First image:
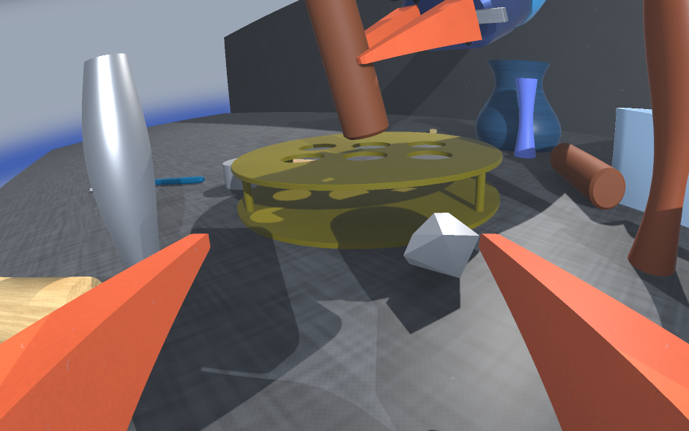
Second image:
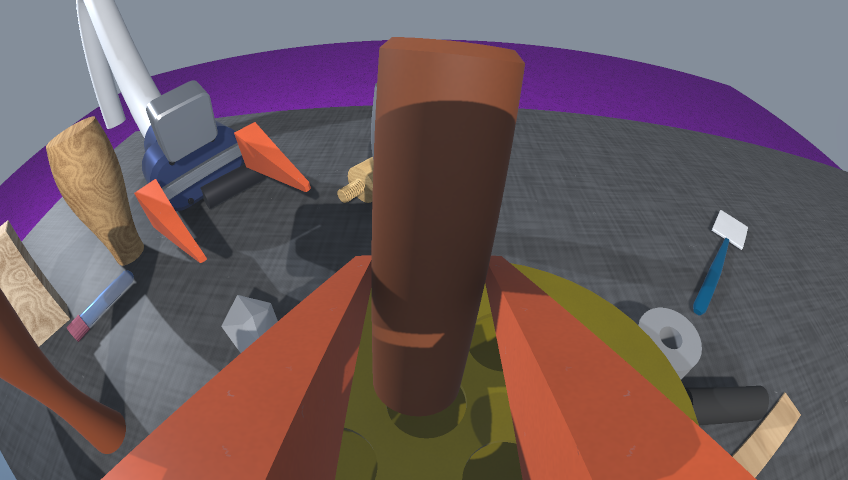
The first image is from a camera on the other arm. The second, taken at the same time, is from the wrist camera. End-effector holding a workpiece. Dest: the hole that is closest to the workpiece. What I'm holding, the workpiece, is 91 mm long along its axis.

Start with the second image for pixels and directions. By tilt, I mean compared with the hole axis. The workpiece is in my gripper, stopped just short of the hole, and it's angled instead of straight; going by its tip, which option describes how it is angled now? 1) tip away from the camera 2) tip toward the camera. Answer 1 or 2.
2
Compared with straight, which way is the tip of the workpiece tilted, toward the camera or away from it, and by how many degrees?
Toward the camera, 11°
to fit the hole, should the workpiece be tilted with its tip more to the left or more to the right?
right
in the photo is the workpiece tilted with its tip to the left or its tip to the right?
left
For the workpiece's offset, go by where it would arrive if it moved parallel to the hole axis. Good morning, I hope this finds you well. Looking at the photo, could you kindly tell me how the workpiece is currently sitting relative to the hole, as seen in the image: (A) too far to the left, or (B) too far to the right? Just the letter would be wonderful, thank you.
A
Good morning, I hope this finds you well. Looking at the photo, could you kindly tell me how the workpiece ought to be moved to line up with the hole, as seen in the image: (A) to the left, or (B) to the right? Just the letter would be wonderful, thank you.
B
